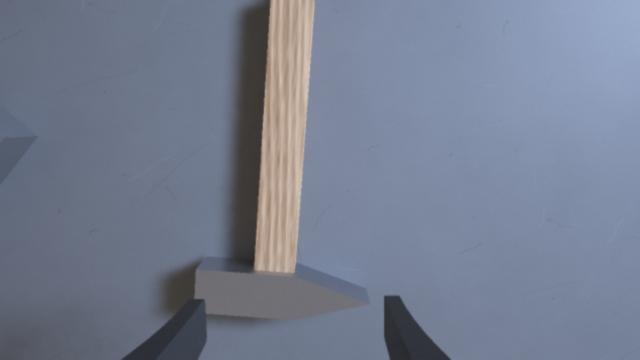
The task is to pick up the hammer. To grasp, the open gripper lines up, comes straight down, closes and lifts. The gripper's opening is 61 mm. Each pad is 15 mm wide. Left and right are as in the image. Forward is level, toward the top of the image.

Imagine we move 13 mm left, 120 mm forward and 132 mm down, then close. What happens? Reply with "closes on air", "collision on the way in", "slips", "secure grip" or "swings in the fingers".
swings in the fingers
